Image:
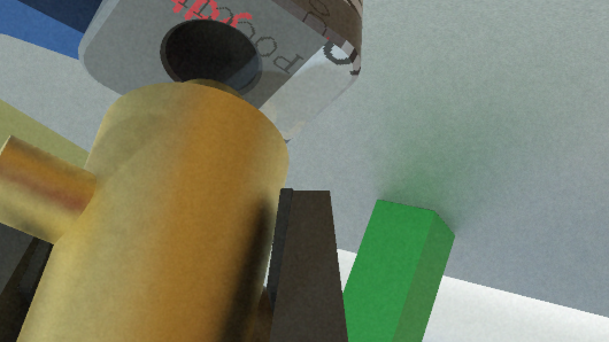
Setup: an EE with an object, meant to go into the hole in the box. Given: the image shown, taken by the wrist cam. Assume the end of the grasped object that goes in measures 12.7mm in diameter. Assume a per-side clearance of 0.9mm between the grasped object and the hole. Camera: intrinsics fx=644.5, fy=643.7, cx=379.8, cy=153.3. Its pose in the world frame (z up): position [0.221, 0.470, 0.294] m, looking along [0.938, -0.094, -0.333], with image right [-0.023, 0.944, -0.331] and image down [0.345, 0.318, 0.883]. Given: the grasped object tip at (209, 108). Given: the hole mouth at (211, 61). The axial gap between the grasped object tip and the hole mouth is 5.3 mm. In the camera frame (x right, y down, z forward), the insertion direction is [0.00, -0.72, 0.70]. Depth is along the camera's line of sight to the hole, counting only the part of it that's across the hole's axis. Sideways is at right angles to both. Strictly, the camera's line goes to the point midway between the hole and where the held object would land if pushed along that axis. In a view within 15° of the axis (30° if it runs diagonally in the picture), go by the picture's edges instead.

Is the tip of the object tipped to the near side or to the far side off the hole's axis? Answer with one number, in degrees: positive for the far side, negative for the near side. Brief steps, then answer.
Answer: If it were straight, the object would be seen about 44° from end-on
It's seen about 45° from end-on
Its rear end leans 45 - 44 = 1° to the far side, so its tip points to the near side
Answer: -1

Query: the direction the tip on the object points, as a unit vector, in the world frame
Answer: [0.40, -0.28, -0.87]

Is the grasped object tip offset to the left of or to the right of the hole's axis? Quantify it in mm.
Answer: Right, 1.6 mm

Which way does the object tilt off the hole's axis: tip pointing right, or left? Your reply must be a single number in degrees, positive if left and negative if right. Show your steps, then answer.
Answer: Tip at (209, 108)
30 mm back along its center line: (162, 270)
If it were straight, that would be at (165, 269)
The difference has a component of 3.0 px left
At about 8.34 px/mm, that's 3.0 / 8.34 = 0.4 mm
Its rear end leans asin(0.4 / 30) = 1° that way, so its tip points right
Answer: -1

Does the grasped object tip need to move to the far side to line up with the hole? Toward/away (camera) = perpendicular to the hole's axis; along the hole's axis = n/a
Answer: No

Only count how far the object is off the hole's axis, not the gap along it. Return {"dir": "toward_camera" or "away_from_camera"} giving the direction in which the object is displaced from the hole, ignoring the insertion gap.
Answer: {"dir": "away_from_camera"}

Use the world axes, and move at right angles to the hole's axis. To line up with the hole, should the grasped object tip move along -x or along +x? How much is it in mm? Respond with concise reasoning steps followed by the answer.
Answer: Move right ≈ -1.6 mm, along [0.32, 0.93, -0.16]
Move to the far side ≈ -4.9 mm, along [0.85, -0.21, 0.47]
x: -1.6 × 0.32 + -4.9 × 0.85 = -4.7 mm
Answer: -x, 4.7 mm

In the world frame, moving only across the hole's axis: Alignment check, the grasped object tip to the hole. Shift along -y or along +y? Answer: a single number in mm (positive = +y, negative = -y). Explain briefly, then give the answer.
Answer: Move right ≈ -1.6 mm, along [0.32, 0.93, -0.16]
Move to the far side ≈ -4.9 mm, along [0.85, -0.21, 0.47]
y: -1.6 × 0.93 + -4.9 × -0.21 = -0.5 mm
Answer: -0.5

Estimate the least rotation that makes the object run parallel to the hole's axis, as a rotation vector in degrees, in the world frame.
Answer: [-1, 0, 0]
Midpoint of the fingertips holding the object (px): (186, 210)
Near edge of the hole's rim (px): (221, 25)
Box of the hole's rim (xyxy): [164, 22, 258, 96]
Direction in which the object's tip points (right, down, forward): [0.01, -0.72, 0.69]
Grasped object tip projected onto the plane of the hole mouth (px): (215, 86)
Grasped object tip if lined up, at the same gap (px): (205, 83)
